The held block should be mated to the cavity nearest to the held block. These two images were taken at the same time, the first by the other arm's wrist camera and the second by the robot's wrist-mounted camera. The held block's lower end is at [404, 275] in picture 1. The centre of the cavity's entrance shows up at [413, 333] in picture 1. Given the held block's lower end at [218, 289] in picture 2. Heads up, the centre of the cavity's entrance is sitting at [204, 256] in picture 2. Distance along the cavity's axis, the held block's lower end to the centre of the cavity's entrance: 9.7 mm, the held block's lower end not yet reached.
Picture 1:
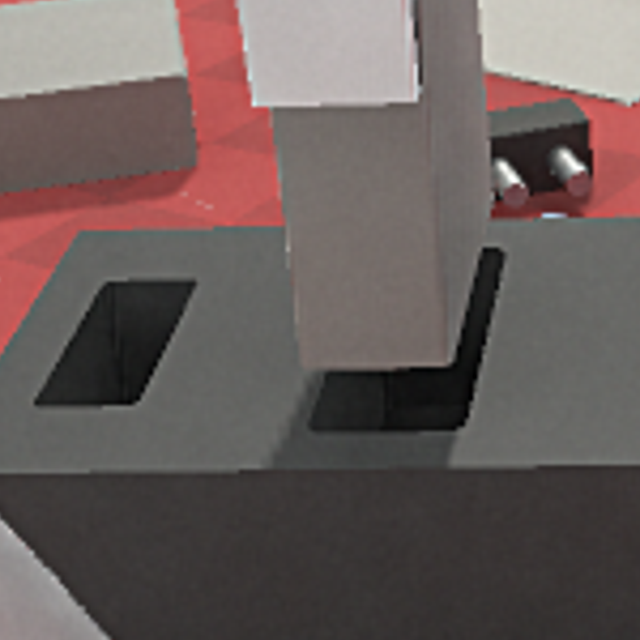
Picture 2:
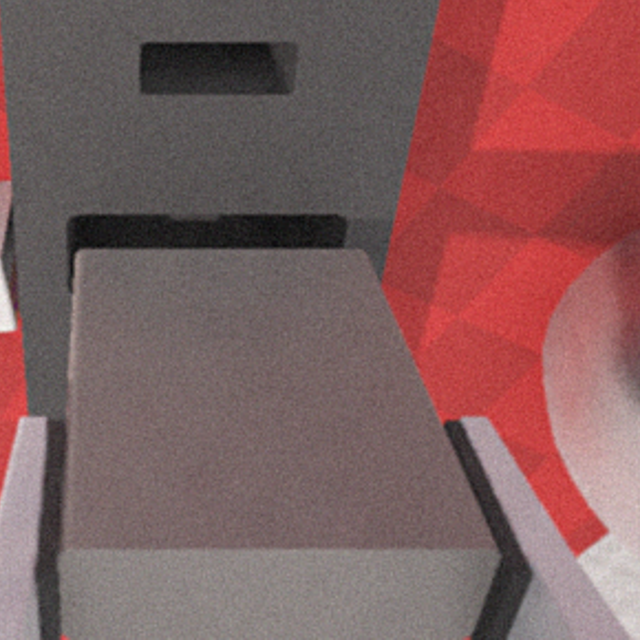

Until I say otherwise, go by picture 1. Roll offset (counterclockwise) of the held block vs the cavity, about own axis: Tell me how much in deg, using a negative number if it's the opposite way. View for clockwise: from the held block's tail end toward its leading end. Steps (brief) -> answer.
Across its leading end, its midline runs from [333, 277] to [475, 273]
Matched to the cavity, that would run from [333, 277] to [475, 273]
So it's rolled about 0°
=> 0

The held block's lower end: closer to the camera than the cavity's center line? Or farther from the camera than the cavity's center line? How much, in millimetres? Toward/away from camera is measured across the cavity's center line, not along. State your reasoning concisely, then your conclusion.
Picture 1: leading end at [404, 275], cavity at [413, 333]
Picture 2: leading end at [218, 289], cavity at [204, 256]
Let g be the gap along the axis, d the offset away from picture 1's camera, and s the offset to the right in picture 1
s ≈ -0.5 mm
In picture 1 it looks 8.0 mm out along the axis: 0.9 g + 0.44 d = 8.0
In picture 2 it looks 1.6 mm across the axis (right is positive): -1.0 d = 1.6
Solving: g = 9.7 mm, d = -1.6 mm
=> closer, 1.6 mm

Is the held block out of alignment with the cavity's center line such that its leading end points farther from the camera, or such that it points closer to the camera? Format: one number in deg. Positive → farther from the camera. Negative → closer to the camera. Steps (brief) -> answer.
If it were straight, the held block would be seen about 65° from end-on
It's seen about 65° from end-on
Its tail end leans 65 - 65 = 0°
=> 0

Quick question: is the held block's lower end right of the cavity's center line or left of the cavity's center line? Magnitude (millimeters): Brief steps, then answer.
Leading end at [404, 275], cavity at [413, 333]
Gap along the axis ≈ 9.7 mm
Pushed straight in, it lands at [410, 339]
Its miss has a component of 3.8 px left
Scale that way ≈ 7.27 px/mm
Offset = 3.8 / 7.27 = 0.5 mm
=> left, 0.5 mm

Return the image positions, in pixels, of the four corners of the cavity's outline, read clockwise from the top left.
[369, 250], [507, 247], [465, 431], [304, 433]

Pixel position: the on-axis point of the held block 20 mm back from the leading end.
[390, 139]

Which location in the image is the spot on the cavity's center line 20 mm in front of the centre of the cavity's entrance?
[400, 201]

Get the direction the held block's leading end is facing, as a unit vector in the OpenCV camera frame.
[0.07, 0.91, 0.40]

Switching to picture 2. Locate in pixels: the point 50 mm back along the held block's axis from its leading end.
[262, 537]

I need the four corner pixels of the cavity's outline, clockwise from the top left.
[65, 214], [349, 214], [335, 296], [68, 296]

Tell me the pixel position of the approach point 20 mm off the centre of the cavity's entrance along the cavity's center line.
[216, 327]

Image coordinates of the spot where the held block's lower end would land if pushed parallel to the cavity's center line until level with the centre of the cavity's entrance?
[212, 257]

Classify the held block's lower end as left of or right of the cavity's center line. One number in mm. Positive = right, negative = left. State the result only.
1.6
